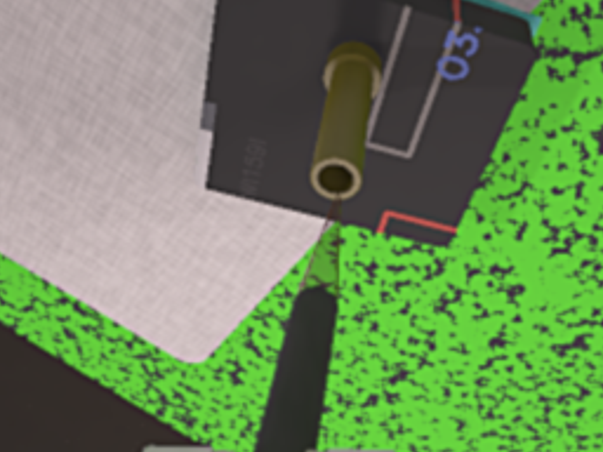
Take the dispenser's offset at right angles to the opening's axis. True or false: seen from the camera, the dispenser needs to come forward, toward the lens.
False
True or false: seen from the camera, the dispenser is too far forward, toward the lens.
True
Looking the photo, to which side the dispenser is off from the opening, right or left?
Right
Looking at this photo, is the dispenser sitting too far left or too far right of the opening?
It's sitting too far right.
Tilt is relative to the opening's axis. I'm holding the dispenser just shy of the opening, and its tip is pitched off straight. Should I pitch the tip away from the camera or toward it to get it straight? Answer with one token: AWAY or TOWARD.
TOWARD
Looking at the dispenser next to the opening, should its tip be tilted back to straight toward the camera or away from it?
Its tip should be tilted back toward the camera.
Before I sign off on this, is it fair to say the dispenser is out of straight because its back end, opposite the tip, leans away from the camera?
No
